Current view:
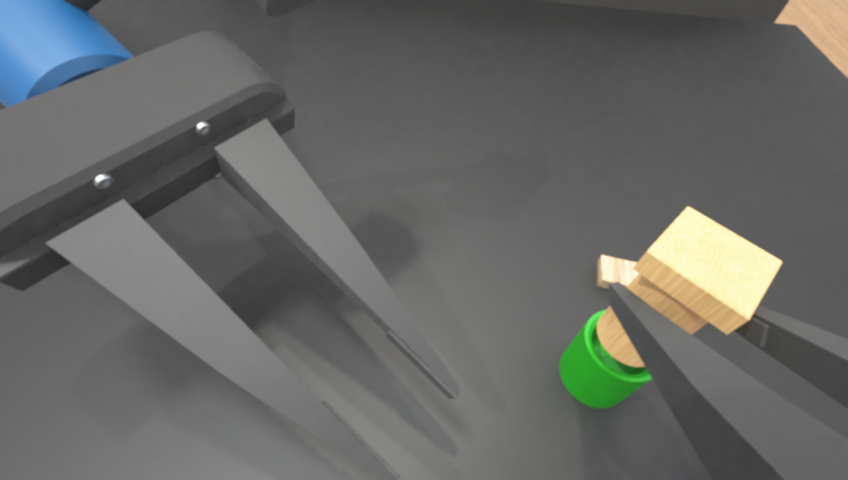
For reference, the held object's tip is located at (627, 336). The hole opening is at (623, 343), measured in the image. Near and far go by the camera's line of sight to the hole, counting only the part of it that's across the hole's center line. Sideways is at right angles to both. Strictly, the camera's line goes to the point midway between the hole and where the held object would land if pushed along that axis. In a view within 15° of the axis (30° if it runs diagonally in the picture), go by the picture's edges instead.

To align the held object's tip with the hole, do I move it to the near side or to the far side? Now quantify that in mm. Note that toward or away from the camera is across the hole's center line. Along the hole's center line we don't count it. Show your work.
Leading end at (627, 336), hole at (623, 343)
Gap along the axis ≈ 10.0 mm
Pushed straight in, it lands at (616, 347)
Its miss has a component of 7.5 px to the near side
Scale that way ≈ 2.03 px/mm
Offset = 7.5 / 2.03 = 3.7 mm
Answer: 3.7 mm to the far side

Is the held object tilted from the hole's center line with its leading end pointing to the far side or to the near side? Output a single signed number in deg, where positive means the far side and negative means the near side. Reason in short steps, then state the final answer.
If it were straight, the held object would be seen about 37° from end-on
It's seen about 40° from end-on
Its tail end leans 40 - 37 = 3° to the far side, so its leading end points to the near side
Answer: -3
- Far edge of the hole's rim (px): (640, 327)
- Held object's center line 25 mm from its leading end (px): (663, 304)
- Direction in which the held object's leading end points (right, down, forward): [-0.08, 0.63, 0.77]
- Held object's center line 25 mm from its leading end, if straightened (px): (660, 304)
